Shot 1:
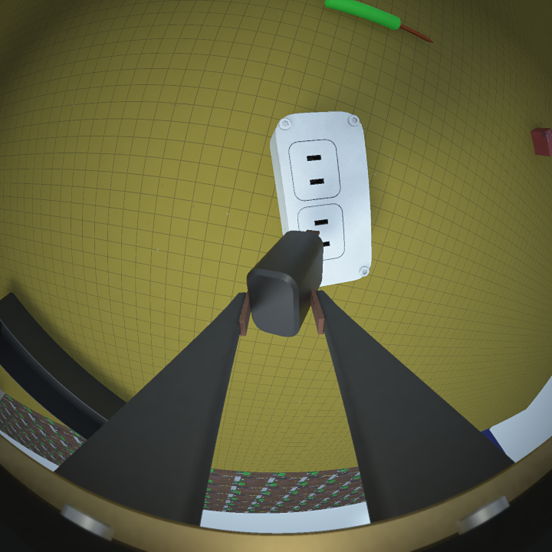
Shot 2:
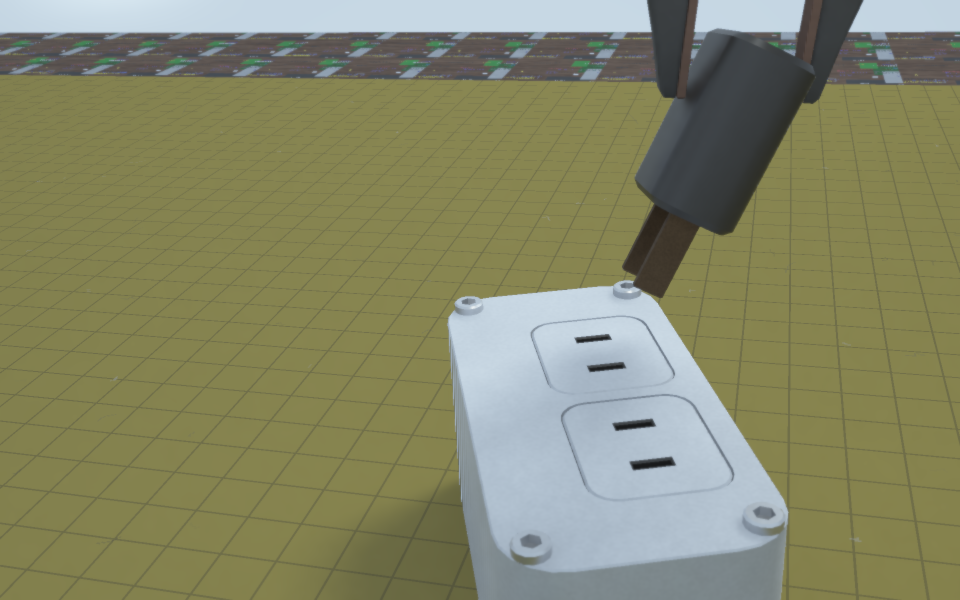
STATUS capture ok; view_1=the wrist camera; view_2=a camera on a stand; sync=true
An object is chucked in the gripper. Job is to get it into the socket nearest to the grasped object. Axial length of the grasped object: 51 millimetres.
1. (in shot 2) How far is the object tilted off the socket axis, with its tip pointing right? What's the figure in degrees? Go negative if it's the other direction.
-26.4
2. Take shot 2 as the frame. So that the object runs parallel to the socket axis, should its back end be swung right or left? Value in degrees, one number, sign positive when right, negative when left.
-26.4
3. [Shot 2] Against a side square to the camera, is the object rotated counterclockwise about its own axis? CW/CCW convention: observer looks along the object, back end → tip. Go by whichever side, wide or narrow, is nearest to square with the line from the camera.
Yes
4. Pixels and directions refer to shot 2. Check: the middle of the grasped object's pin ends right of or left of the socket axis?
Right
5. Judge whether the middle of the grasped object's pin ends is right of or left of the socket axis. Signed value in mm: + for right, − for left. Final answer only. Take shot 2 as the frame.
8.3
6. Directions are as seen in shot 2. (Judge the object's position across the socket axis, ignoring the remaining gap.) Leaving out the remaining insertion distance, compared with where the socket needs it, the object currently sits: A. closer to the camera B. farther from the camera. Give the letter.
B
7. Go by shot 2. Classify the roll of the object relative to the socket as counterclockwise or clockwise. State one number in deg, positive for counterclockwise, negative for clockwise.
-6.1
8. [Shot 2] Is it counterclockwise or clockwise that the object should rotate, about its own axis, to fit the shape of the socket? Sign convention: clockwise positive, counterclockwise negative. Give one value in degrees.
-6.1
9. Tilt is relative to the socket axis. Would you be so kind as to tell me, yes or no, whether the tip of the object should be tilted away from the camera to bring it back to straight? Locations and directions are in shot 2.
Yes
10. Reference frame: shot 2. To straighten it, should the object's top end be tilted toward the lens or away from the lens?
Toward the lens, 13.6 degrees.
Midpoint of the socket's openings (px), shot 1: (322, 233)
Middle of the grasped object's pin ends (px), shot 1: (313, 243)
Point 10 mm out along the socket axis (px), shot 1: (327, 238)
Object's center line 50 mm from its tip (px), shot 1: (273, 305)
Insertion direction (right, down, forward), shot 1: [-0.09, -0.40, 0.91]
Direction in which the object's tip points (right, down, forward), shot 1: [0.38, -0.51, 0.77]
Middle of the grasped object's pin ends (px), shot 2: (640, 283)
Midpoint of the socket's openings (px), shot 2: (599, 352)
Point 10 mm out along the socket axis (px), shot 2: (599, 309)
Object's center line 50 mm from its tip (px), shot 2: (759, 53)
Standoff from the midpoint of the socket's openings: 14.8 mm
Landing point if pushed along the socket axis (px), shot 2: (639, 347)
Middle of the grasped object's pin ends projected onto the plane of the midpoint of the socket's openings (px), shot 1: (307, 236)
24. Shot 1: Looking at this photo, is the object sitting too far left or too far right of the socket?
It's sitting too far left.
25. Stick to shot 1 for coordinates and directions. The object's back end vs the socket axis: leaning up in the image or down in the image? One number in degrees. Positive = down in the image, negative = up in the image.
9.6
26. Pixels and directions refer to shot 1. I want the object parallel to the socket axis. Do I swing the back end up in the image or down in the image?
Up
